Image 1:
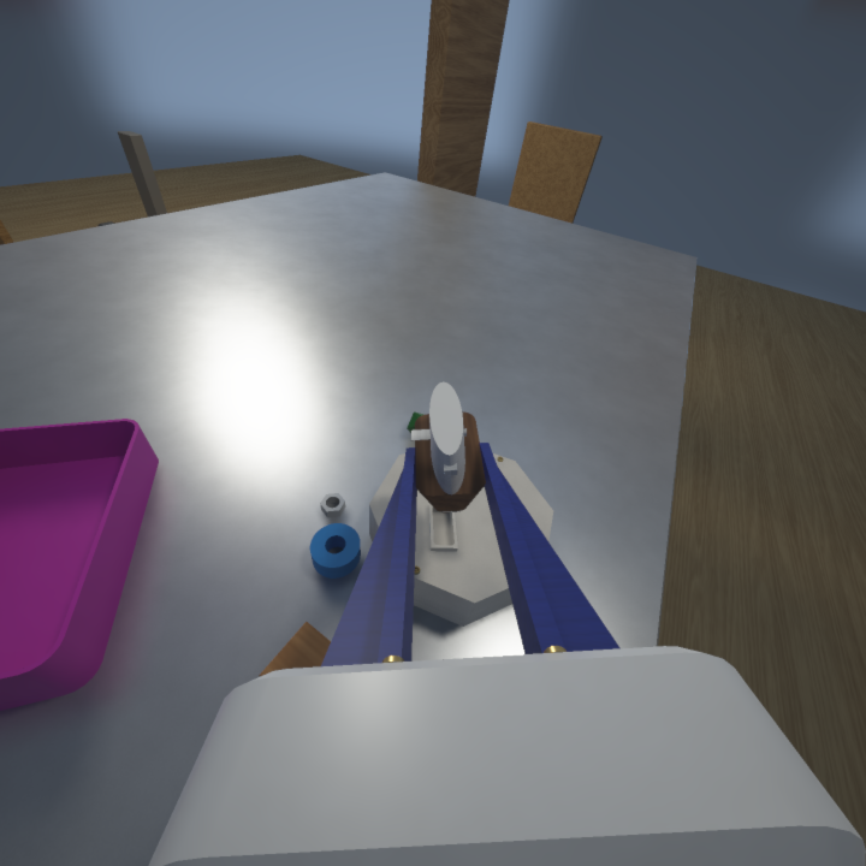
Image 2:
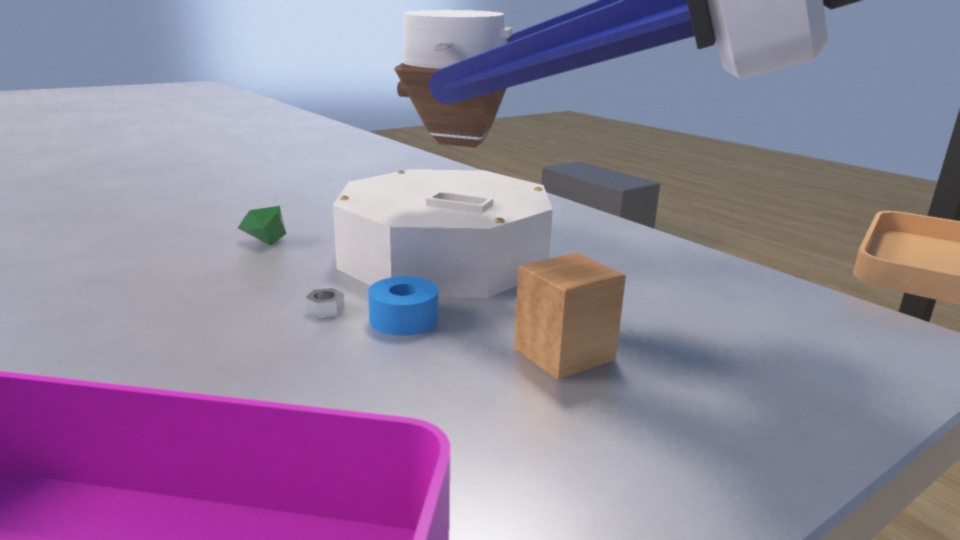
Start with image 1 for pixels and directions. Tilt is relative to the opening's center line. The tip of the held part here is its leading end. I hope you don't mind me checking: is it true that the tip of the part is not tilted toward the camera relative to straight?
Yes
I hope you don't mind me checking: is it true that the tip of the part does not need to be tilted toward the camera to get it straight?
No
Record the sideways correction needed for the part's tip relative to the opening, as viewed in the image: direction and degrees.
Left, 10°
